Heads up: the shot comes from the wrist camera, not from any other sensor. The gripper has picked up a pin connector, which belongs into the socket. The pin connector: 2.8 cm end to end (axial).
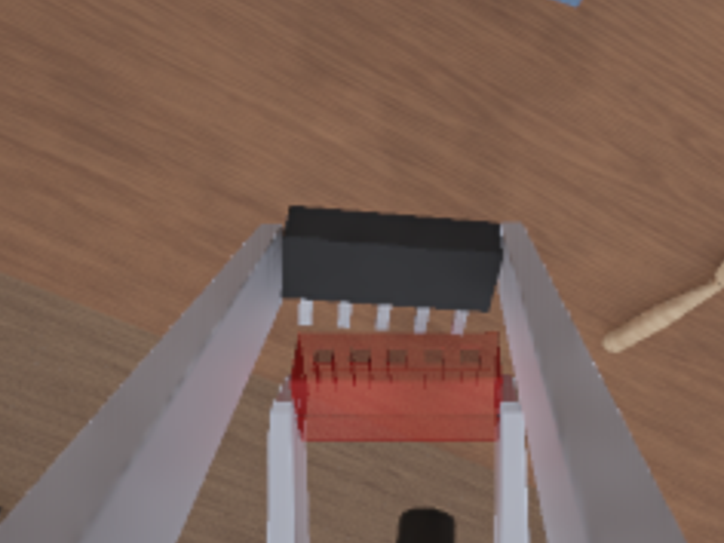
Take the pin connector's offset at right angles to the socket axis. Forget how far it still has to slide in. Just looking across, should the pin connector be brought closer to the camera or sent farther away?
closer
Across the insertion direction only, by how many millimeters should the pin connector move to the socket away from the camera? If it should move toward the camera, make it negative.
-1 mm
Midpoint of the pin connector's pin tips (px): [381, 325]
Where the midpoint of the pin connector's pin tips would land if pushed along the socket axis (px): [383, 350]
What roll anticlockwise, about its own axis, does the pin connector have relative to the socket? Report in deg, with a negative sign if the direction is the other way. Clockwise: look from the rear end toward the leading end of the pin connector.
+2
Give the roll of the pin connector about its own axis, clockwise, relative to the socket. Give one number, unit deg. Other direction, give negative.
-2
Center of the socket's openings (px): [396, 355]
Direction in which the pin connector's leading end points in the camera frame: [-0.13, 0.82, 0.56]
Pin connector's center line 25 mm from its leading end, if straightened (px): [375, 238]
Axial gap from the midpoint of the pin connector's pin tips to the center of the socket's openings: 8 mm
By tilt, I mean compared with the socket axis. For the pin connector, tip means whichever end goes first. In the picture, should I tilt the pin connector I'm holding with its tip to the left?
No
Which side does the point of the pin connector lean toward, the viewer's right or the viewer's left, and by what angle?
The viewer's left, 8°
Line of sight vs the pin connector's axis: 40°
